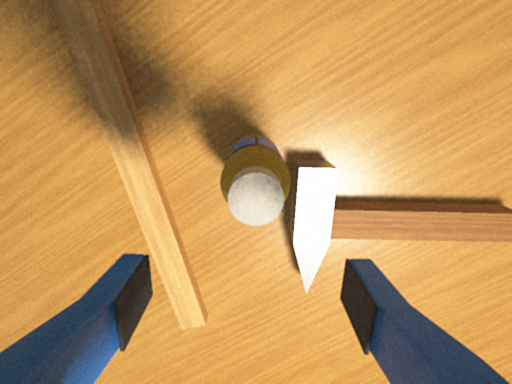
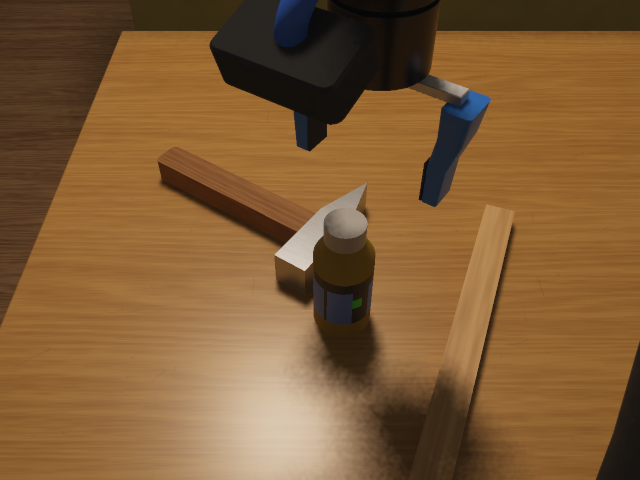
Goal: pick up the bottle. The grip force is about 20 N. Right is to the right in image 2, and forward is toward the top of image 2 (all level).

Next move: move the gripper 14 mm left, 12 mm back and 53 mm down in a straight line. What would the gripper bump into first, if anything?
Nothing
